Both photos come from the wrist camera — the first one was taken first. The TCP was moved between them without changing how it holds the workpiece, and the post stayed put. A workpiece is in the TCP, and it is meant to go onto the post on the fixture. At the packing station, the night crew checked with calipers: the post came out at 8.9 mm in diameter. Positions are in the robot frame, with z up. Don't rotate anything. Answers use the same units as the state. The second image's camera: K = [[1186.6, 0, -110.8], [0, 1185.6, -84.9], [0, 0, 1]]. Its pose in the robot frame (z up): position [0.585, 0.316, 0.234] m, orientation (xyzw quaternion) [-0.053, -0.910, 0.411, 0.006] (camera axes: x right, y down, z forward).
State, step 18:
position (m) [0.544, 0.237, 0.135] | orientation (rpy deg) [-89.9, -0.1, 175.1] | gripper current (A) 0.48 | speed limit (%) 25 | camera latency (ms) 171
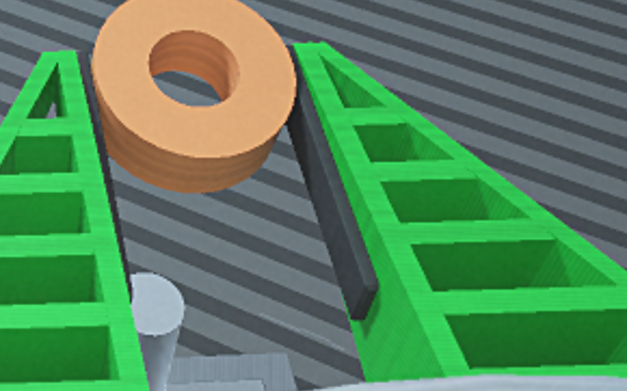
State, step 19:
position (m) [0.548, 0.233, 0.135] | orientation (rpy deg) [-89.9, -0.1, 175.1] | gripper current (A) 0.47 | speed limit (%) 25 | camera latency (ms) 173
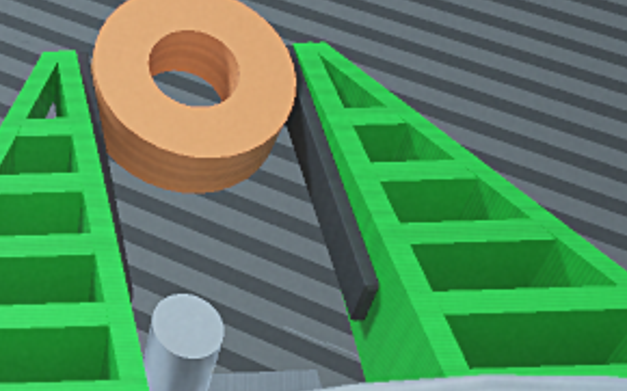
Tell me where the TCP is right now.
[0.548, 0.233, 0.135]

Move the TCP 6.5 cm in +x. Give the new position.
[0.613, 0.233, 0.135]

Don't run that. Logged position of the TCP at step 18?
[0.544, 0.237, 0.135]
